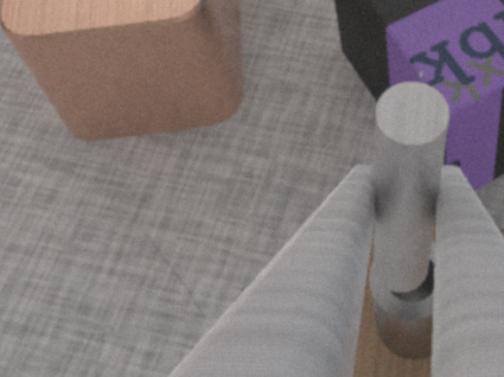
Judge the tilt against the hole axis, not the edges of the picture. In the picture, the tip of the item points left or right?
left
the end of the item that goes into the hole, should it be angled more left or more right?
right
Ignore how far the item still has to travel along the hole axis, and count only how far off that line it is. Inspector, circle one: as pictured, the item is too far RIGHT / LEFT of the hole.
Left
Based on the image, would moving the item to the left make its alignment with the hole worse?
Yes
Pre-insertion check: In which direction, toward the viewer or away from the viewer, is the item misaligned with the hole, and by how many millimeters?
Toward the viewer, 3.0 mm
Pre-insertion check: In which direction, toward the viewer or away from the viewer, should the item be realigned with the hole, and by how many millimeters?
Away from the viewer, 3.0 mm
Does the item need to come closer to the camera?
No.
